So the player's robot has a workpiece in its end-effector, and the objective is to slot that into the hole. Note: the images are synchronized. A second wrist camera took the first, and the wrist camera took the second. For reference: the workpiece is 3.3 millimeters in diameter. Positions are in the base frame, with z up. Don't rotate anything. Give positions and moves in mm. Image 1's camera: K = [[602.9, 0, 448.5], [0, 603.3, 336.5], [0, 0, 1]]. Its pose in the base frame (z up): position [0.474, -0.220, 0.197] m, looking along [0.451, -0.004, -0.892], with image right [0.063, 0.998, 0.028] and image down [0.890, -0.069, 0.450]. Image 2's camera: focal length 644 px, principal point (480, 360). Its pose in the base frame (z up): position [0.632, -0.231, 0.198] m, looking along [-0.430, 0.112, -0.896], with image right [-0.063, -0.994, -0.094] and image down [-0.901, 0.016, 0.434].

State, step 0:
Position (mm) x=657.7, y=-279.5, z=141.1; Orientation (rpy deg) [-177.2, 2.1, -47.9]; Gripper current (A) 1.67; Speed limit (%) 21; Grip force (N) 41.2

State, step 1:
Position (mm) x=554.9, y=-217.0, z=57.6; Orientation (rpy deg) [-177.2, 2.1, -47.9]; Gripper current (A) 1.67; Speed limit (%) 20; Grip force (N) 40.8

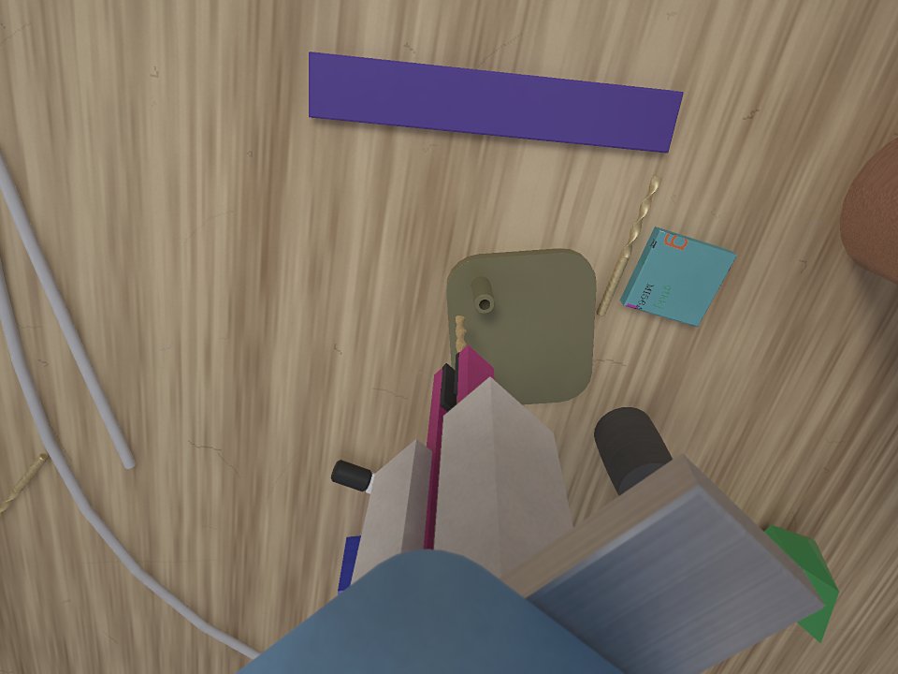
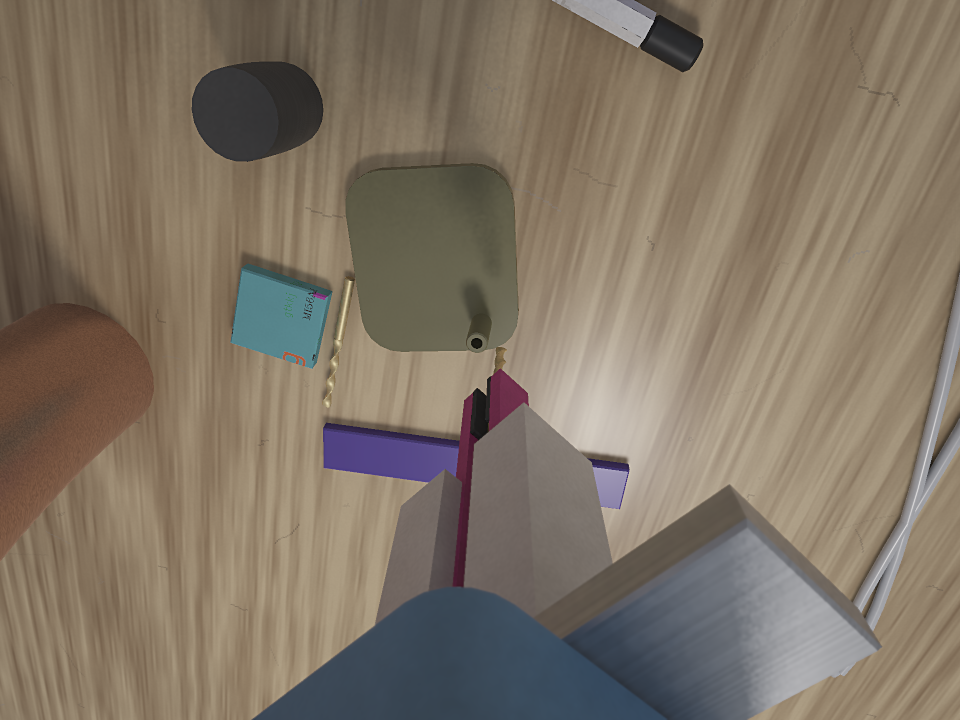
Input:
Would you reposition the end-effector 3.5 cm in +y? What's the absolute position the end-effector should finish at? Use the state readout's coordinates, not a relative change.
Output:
x=554.9, y=-182.0, z=57.6

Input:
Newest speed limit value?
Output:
20%

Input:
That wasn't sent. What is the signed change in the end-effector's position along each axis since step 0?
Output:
x=-102.8, y=62.5, z=-83.5

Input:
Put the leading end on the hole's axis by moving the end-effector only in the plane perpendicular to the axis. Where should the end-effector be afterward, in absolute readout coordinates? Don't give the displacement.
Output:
x=554.0, y=-209.0, z=57.6
